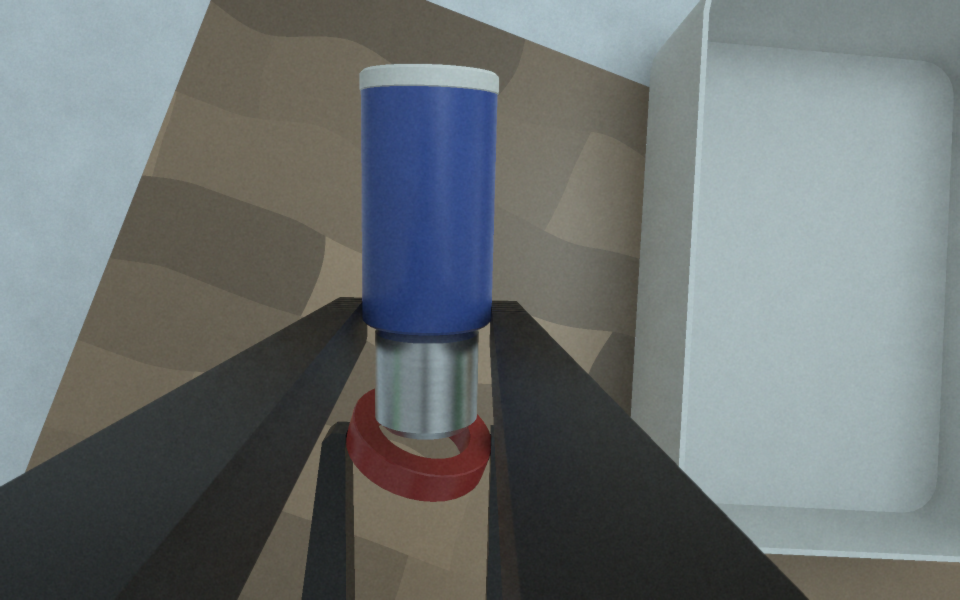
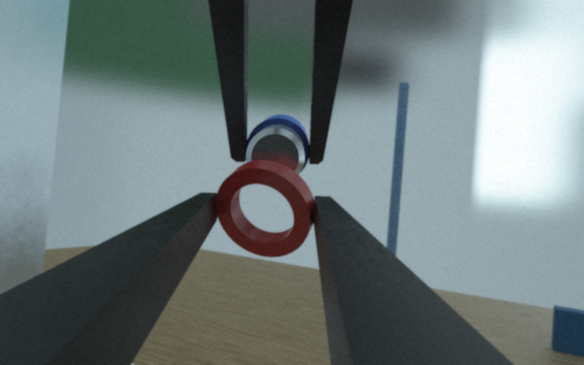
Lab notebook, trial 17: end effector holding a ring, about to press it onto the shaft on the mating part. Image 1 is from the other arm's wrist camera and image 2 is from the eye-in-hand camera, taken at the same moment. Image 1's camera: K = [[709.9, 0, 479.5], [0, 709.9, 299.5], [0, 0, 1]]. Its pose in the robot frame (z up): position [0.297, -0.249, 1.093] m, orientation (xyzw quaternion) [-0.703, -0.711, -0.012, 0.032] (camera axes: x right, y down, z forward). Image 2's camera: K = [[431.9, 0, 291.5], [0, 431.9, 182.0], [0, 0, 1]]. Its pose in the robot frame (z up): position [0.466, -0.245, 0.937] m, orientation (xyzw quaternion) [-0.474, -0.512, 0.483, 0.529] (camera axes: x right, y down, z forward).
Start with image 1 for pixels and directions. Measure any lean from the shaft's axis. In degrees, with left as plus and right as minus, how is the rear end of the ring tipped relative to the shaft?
+15°

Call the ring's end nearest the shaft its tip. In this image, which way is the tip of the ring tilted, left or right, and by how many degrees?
Right, 15 degrees

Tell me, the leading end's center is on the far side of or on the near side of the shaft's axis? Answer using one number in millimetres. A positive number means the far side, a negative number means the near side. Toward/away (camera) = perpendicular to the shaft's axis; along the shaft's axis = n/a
15

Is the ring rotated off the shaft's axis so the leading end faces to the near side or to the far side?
Near side

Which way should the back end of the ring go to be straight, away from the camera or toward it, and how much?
Toward the camera, 16 degrees.

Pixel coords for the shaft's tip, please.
[426, 424]

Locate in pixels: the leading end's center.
[424, 425]

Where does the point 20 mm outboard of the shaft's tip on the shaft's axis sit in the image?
[425, 515]

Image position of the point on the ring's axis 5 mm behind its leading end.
[418, 443]

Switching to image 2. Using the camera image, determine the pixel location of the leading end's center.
[269, 204]

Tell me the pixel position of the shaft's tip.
[275, 157]

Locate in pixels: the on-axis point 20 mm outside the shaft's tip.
[271, 166]

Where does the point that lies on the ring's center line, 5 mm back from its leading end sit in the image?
[263, 211]

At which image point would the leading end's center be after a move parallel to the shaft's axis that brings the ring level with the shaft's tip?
[270, 200]

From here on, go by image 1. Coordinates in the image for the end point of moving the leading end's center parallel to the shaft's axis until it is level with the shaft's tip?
[424, 399]

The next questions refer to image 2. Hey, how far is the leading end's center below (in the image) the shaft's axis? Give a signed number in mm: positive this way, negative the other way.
15

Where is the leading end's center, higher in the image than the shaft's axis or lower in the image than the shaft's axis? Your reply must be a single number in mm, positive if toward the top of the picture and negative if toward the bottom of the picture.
-15
